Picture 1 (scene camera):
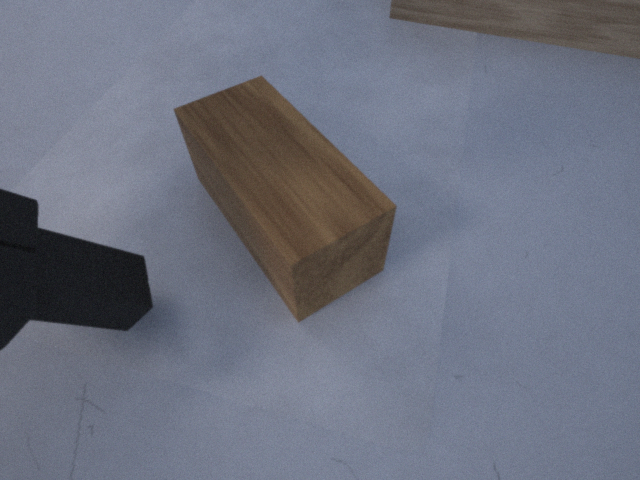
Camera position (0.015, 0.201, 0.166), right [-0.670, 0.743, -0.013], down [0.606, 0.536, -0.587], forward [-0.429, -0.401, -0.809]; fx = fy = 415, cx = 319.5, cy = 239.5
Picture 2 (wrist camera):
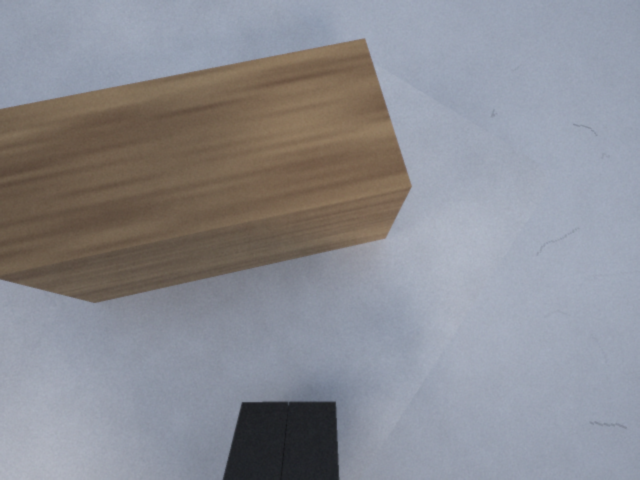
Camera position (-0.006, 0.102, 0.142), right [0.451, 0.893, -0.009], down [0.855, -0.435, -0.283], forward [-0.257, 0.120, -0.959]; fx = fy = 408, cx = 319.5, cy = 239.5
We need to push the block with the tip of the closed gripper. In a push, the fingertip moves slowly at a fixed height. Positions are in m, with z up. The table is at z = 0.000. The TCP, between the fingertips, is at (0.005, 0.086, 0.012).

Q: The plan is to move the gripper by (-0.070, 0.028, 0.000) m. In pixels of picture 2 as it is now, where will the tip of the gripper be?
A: (277, 186)

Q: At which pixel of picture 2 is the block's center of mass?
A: (216, 183)

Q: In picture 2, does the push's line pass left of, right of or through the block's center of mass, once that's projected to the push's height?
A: Right of it

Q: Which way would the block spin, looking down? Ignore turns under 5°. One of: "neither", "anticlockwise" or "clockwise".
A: anticlockwise

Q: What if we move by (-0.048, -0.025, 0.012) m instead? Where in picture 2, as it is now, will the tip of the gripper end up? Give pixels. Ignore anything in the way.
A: (137, 306)
